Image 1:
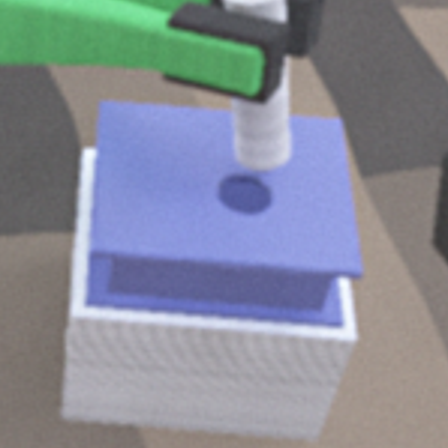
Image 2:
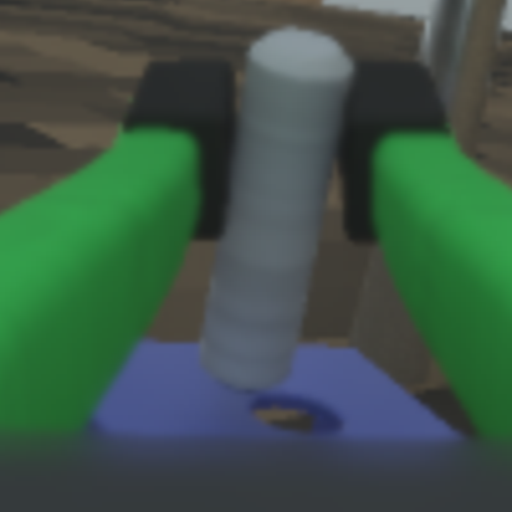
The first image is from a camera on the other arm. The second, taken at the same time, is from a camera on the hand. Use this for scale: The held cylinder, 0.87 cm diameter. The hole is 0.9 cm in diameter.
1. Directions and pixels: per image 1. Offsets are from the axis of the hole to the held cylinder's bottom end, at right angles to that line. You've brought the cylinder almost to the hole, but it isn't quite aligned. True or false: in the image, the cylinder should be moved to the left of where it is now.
True

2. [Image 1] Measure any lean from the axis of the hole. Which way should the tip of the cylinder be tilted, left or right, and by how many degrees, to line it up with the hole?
Left, 13 degrees

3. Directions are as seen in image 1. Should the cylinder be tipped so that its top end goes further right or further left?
right

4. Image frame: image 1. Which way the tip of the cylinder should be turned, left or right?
It should be turned to the left.

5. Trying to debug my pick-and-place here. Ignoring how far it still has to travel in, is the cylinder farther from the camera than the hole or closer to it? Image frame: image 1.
Farther

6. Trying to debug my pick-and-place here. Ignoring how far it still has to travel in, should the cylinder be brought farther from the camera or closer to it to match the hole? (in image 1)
Closer

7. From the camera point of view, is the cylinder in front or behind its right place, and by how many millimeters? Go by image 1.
Behind, 5.5 mm

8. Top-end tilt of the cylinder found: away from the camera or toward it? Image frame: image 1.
The top end is tilted 4° away from the camera.

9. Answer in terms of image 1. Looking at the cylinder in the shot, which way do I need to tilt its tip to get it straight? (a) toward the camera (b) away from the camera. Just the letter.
b
